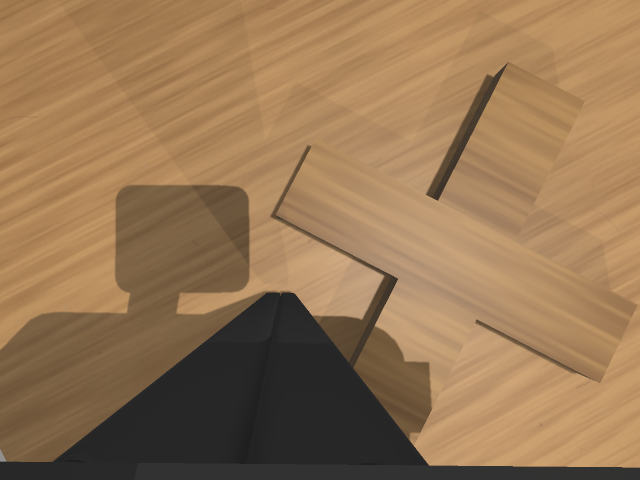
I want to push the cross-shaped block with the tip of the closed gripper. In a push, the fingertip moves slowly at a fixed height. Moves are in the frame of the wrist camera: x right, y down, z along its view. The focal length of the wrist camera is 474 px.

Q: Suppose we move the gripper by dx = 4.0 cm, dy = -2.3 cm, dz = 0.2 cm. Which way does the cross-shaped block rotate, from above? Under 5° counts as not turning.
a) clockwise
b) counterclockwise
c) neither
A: a

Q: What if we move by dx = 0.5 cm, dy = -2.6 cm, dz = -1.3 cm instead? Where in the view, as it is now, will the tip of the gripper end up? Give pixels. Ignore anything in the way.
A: (292, 217)
